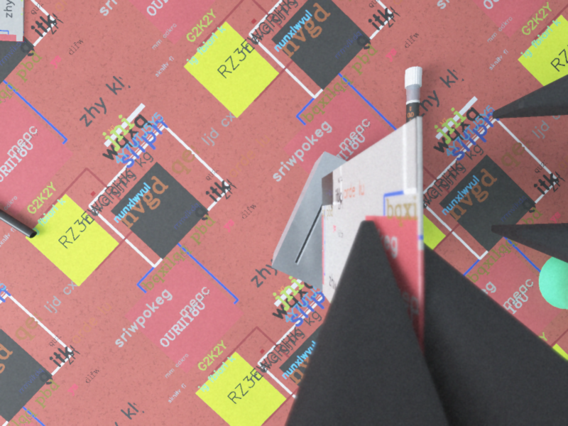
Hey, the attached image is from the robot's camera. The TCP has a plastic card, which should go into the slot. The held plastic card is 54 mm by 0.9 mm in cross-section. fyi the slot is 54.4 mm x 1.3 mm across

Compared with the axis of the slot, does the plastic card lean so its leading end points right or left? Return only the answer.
Left

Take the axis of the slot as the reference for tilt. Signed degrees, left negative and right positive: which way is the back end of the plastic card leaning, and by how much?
+3°

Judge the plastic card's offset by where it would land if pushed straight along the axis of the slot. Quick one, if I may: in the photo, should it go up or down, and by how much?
Up, 7.9 mm

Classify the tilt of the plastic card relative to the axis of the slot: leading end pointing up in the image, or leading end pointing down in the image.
Down

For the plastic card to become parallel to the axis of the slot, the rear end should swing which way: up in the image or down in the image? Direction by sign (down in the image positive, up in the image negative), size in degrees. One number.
+2

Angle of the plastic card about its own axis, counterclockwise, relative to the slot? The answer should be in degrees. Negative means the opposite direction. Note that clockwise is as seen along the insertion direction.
+25

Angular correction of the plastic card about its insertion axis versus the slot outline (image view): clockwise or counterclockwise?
clockwise
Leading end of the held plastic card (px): (323, 235)
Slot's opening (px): (317, 216)
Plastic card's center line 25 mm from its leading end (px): (335, 240)
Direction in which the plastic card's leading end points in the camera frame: [-0.06, 0.00, 1.00]
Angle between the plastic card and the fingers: 38°

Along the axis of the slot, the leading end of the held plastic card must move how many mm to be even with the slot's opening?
Unclear from nearly end-on: roughly 3 to 19 mm. A side view would help.
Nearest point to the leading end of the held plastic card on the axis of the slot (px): (321, 218)
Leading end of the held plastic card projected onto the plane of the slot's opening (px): (318, 231)
